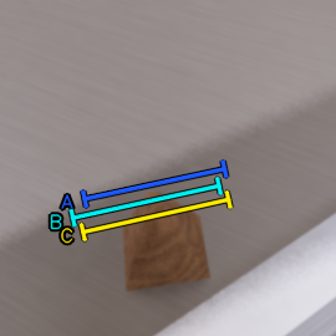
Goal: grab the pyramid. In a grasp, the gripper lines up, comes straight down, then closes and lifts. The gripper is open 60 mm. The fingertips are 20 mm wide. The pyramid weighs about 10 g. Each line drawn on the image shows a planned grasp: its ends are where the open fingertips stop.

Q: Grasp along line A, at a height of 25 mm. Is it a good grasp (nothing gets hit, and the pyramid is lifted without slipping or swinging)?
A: No
